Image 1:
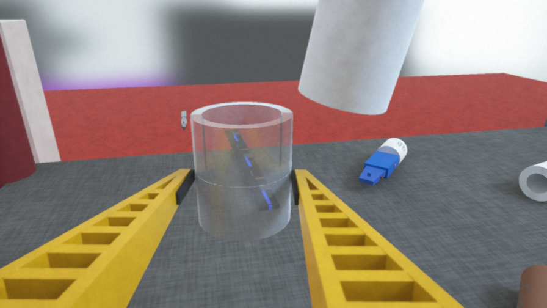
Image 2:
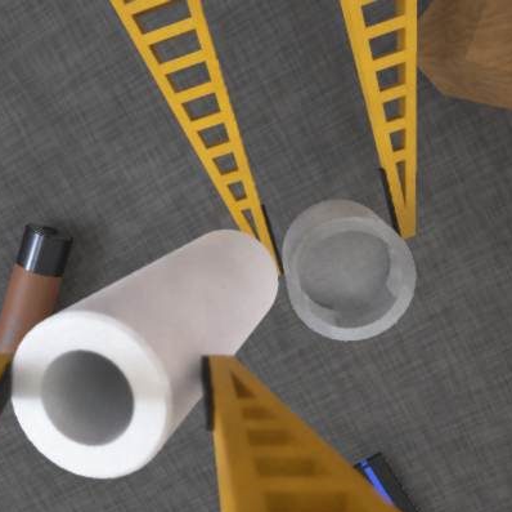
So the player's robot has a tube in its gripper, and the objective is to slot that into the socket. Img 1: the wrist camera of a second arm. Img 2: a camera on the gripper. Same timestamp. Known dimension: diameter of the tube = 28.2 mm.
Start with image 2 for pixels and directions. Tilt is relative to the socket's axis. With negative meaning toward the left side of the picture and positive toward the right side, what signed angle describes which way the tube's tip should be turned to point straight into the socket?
-12°

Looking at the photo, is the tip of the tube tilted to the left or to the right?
To the right.

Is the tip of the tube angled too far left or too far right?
Too far right

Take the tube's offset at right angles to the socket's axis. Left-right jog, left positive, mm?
-34.7 mm

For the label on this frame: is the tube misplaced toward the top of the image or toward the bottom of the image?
Top
